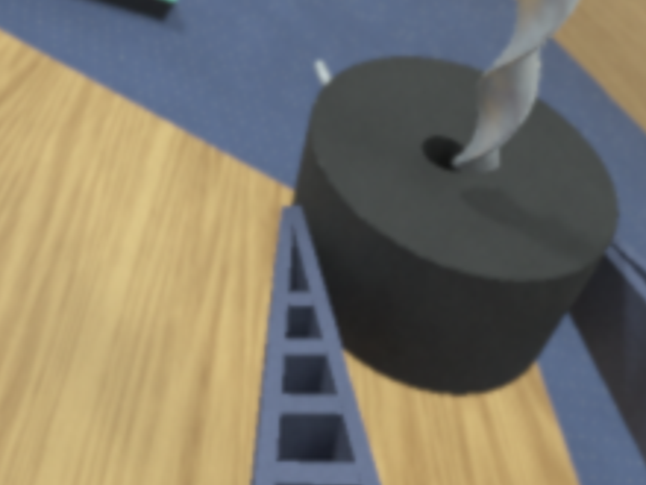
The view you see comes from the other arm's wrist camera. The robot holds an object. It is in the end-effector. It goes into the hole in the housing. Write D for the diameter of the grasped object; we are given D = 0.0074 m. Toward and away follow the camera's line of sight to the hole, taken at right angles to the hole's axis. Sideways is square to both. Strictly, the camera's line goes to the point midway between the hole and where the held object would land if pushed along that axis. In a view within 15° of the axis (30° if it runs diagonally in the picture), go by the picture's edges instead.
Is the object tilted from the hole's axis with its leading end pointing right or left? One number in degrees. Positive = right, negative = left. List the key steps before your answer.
Leading end at [476, 163]
20 mm back along its center line: [516, 63]
If it were straight, that would be at [517, 63]
The difference has a component of 1.1 px left
At about 8.19 px/mm, that's 1.1 / 8.19 = 0.1 mm
Its rear end leans asin(0.1 / 20) = 0° that way
So: 0
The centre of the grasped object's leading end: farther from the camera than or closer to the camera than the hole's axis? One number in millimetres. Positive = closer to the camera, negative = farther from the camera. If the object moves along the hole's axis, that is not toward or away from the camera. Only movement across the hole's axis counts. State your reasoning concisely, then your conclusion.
Leading end at [476, 163], hole at [446, 153]
Gap along the axis ≈ 5.6 mm
Pushed straight in, it lands at [465, 188]
Its miss has a component of 23.8 px closer to the camera
Scale that way ≈ 4.17 px/mm
Offset = 23.8 / 4.17 = 5.7 mm
So: 5.7
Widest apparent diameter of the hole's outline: 53 px
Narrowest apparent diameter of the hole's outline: 32 px
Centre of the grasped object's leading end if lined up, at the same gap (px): [455, 129]
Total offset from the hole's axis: 7.3 mm
